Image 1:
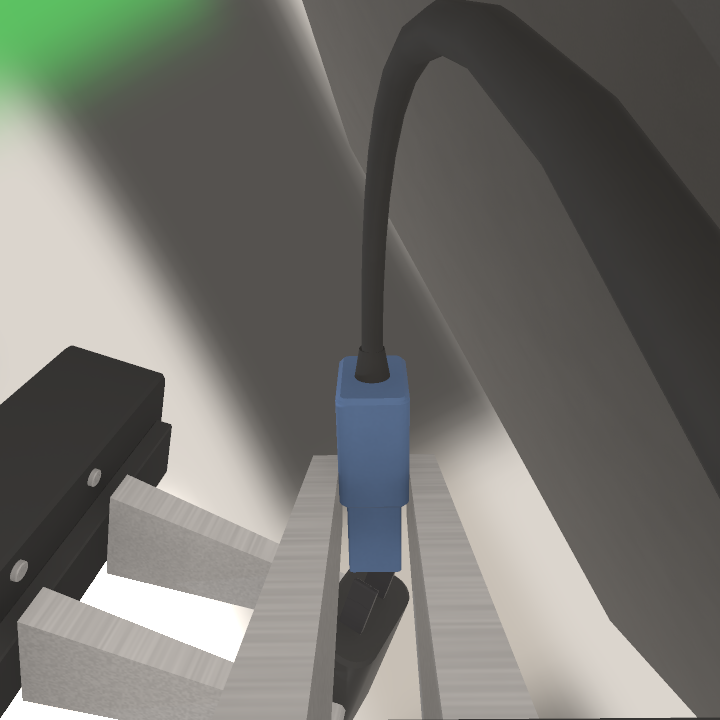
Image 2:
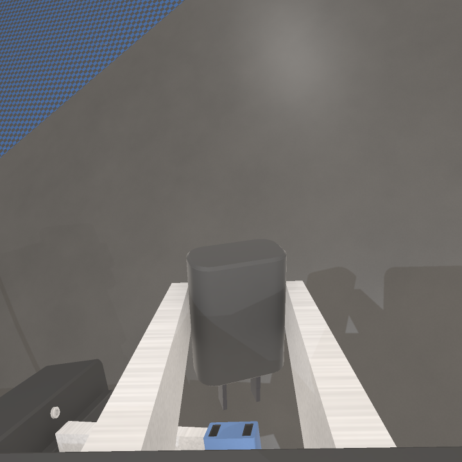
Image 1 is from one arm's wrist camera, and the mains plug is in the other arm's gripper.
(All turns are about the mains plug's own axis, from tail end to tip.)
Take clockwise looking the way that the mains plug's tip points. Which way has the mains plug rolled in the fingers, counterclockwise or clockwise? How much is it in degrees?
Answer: counterclockwise, 17.5°
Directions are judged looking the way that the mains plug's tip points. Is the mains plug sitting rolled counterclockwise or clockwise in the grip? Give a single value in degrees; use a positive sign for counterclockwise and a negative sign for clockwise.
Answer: 17.5
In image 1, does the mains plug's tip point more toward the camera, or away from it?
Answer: toward
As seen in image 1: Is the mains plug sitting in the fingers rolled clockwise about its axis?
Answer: yes
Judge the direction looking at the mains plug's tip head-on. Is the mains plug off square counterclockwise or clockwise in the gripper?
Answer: clockwise
